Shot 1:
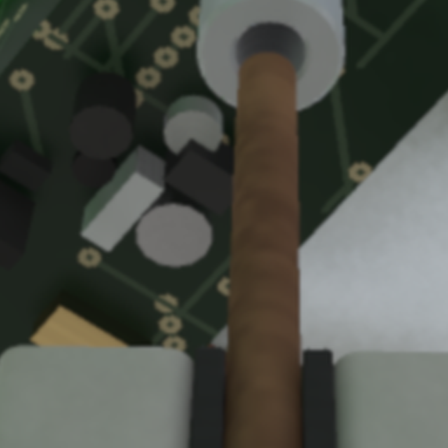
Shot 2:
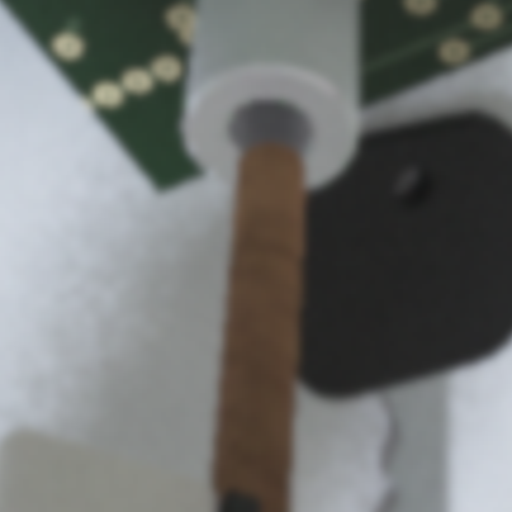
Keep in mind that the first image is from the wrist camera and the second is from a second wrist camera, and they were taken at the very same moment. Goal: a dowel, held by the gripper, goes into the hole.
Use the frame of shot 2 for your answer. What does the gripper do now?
It's lined up and straight, so slide it straight in.
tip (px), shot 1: (267, 77)
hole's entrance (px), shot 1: (270, 55)
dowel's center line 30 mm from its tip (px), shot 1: (263, 359)
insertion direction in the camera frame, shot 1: [0.02, -0.39, 0.92]
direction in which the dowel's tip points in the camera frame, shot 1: [0.02, -0.39, 0.92]
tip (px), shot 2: (271, 168)
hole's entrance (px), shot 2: (269, 135)
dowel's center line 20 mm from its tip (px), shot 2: (255, 421)
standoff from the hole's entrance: 3 mm
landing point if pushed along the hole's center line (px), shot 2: (273, 135)
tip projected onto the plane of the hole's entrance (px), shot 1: (267, 55)

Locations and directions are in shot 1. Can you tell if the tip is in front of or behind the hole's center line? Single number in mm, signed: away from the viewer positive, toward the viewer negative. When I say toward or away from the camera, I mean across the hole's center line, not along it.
0
